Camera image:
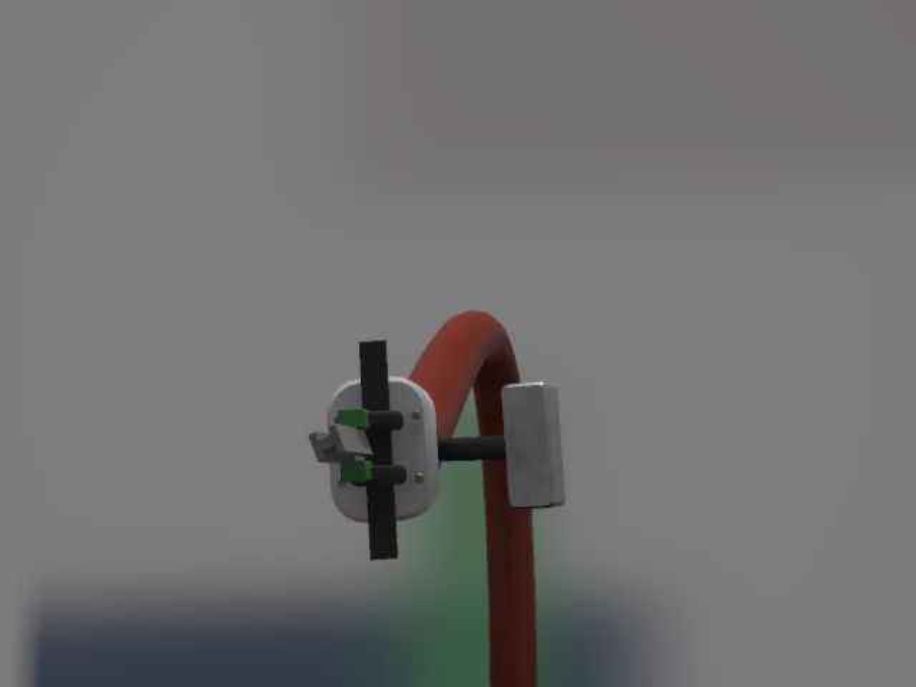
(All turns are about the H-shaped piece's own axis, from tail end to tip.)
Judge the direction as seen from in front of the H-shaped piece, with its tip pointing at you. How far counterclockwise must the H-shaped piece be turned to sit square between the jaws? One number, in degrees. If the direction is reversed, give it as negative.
-18
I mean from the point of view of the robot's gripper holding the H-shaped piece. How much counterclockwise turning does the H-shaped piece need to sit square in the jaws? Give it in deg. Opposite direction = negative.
18
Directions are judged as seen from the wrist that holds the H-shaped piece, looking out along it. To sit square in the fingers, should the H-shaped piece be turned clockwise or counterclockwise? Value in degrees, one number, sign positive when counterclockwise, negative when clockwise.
18
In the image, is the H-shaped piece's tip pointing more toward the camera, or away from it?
toward
